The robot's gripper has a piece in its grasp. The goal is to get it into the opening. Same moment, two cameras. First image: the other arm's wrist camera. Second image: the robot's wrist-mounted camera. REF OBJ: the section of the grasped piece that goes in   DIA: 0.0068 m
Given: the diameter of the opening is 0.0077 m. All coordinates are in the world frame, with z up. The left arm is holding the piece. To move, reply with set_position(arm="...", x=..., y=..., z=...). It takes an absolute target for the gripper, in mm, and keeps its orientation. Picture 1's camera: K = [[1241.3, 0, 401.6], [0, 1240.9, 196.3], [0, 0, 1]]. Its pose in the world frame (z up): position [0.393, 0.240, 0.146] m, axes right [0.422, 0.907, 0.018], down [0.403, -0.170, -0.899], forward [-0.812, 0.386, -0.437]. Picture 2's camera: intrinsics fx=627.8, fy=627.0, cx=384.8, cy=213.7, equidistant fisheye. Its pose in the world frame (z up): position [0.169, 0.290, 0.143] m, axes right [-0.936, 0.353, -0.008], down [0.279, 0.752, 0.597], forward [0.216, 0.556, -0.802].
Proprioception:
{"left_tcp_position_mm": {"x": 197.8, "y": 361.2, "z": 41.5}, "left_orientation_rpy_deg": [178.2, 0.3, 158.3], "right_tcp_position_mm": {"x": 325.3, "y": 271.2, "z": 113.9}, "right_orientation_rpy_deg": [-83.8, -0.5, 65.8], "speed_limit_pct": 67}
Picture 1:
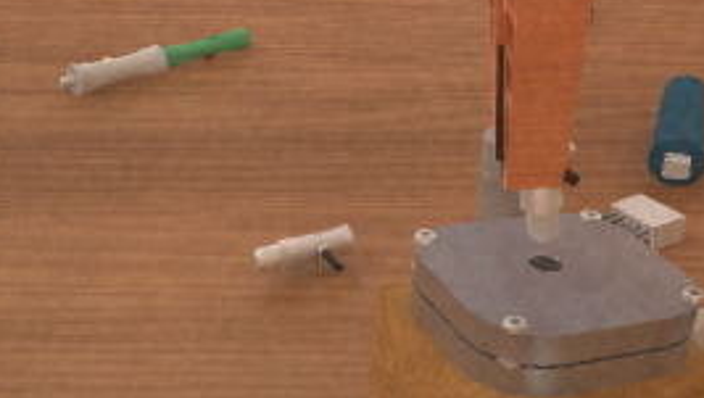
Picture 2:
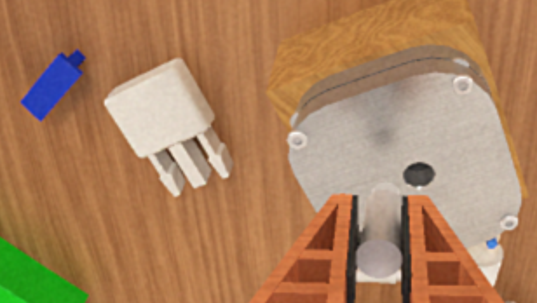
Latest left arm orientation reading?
[178.2, 0.3, 158.3]
